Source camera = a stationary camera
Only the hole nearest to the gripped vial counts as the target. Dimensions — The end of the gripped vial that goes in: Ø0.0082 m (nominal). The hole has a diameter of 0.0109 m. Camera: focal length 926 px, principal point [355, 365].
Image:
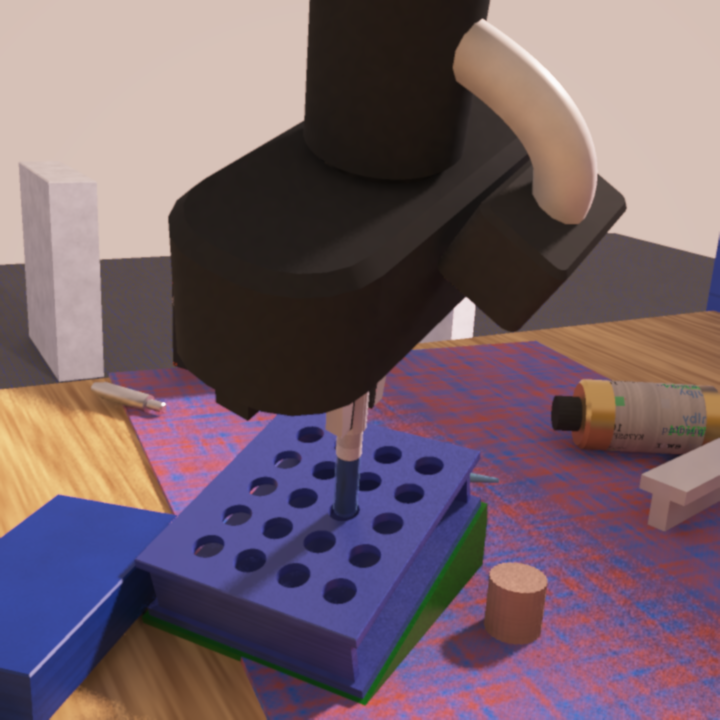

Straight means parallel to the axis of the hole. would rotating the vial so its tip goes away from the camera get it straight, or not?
no
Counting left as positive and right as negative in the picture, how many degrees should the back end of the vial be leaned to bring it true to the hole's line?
7.7°
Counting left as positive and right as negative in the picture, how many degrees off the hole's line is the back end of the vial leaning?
-7.7°
